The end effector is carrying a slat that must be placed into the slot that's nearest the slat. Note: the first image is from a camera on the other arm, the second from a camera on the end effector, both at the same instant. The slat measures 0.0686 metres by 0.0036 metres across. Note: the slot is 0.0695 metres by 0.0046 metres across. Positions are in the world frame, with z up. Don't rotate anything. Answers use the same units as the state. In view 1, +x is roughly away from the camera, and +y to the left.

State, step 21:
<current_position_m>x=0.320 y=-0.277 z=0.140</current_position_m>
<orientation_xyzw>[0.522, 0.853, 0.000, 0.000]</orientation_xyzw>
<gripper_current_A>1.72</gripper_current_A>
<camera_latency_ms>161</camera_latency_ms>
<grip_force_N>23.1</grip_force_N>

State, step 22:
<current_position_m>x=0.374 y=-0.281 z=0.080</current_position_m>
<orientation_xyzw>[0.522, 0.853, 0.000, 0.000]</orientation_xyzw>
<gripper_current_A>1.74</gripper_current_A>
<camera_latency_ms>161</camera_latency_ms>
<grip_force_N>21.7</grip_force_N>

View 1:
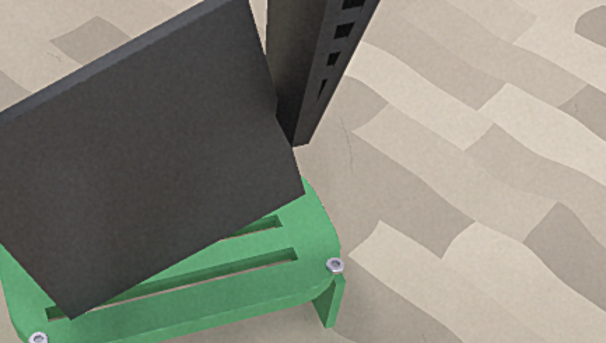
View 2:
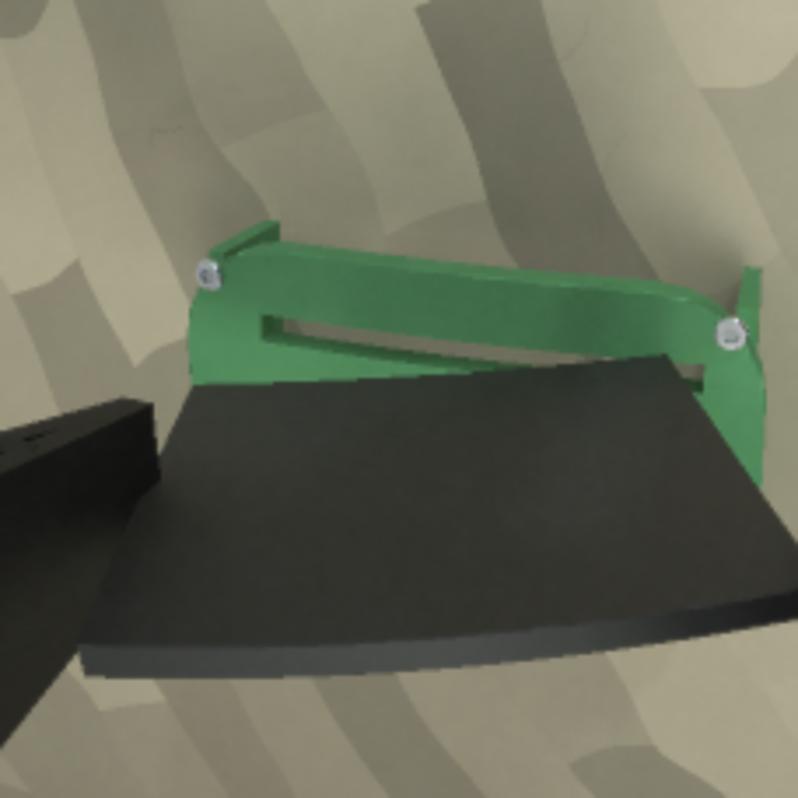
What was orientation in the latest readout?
[0.522, 0.853, 0.000, 0.000]
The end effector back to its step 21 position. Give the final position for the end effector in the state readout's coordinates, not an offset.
x=0.320 y=-0.277 z=0.140
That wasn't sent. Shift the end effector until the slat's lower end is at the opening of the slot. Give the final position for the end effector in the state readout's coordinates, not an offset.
x=0.372 y=-0.279 z=0.069
